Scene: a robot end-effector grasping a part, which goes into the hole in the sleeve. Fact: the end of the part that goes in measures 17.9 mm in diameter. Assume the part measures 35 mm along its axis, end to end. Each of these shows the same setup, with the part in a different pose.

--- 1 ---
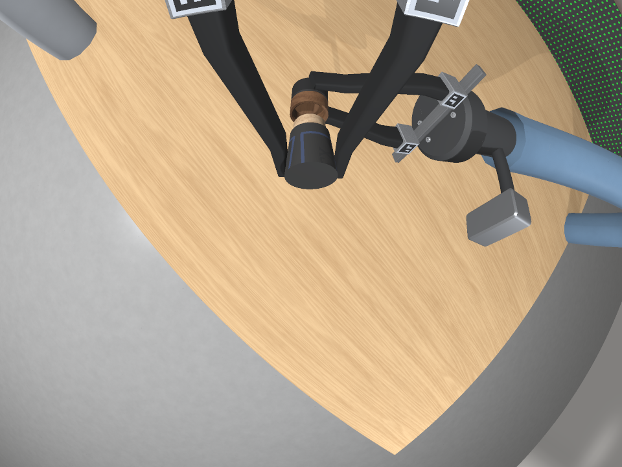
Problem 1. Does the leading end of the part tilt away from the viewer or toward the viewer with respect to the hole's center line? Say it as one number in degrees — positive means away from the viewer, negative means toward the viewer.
-2
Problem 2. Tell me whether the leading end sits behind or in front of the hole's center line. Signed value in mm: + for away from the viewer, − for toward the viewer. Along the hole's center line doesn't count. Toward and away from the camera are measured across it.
-3
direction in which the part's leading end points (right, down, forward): [-0.03, -0.94, 0.33]

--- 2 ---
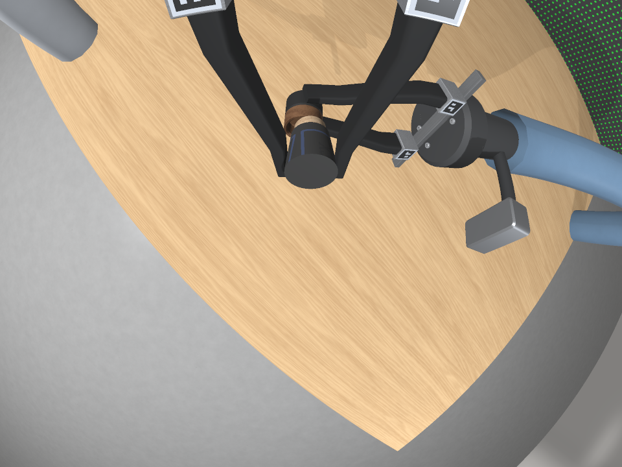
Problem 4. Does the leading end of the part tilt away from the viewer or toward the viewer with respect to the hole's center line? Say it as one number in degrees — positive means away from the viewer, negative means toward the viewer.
9
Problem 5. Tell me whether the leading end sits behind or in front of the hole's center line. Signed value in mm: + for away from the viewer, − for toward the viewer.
-4
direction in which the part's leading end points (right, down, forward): [-0.02, -0.88, 0.48]

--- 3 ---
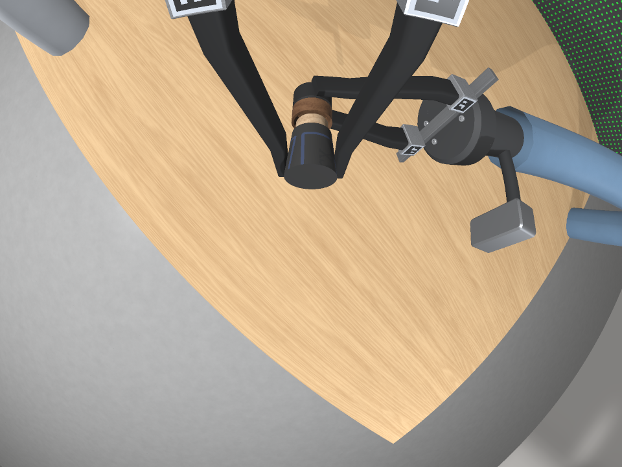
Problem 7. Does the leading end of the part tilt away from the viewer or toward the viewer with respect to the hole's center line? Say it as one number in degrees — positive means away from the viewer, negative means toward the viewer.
0
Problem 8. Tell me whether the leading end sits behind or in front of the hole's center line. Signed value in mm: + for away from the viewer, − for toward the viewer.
0
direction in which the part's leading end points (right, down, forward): [0.02, -0.96, 0.29]

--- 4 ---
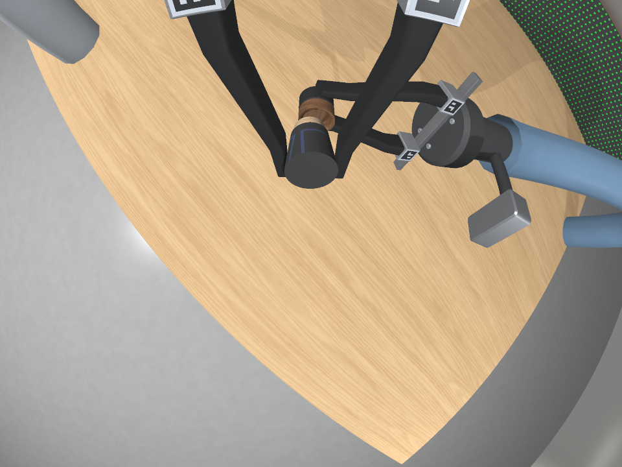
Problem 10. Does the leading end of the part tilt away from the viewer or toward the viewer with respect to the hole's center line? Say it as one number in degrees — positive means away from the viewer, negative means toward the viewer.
7
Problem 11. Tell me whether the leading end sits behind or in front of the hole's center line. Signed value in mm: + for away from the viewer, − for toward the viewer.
-5
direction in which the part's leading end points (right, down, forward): [-0.03, -0.86, 0.51]

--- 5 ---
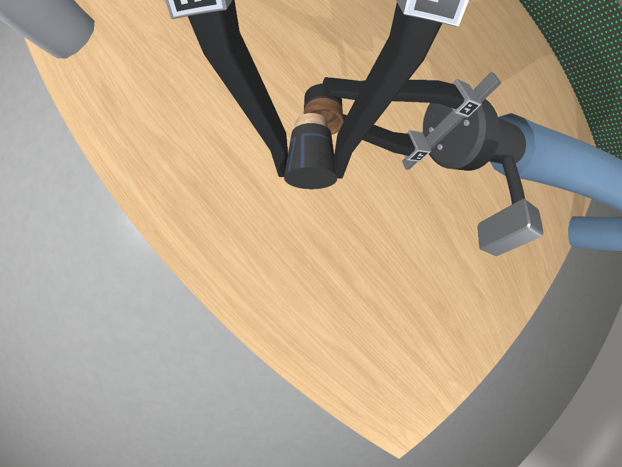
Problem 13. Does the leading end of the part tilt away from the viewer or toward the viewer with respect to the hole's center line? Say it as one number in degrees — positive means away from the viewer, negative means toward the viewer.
-8
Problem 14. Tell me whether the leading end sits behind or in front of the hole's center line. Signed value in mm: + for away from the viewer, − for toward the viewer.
-3
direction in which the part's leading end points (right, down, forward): [0.01, -0.97, 0.23]

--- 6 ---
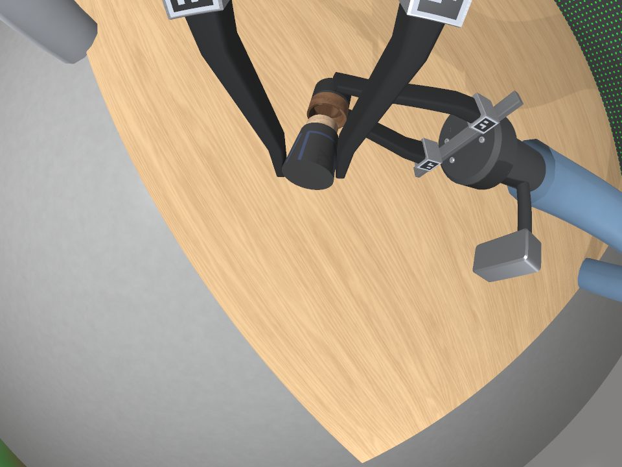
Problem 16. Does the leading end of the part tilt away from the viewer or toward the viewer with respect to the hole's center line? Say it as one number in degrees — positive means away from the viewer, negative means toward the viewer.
1
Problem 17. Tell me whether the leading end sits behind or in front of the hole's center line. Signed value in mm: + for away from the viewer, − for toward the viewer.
2
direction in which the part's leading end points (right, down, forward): [0.24, -0.91, 0.34]

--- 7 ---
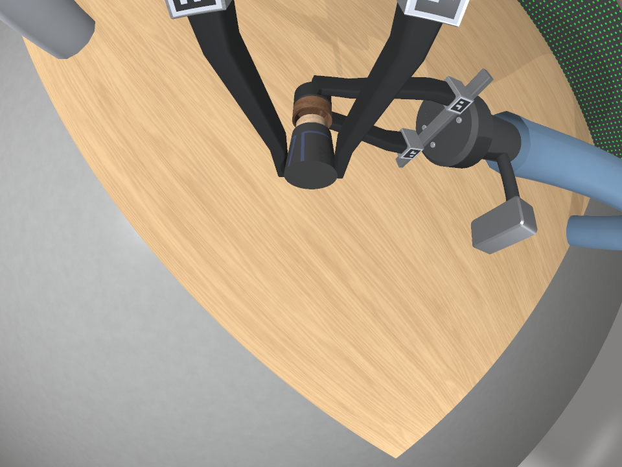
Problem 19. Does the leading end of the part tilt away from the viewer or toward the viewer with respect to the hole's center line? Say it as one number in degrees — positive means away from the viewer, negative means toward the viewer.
0
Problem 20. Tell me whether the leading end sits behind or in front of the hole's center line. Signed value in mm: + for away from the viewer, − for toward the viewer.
0
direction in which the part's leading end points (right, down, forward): [0.02, -0.93, 0.36]
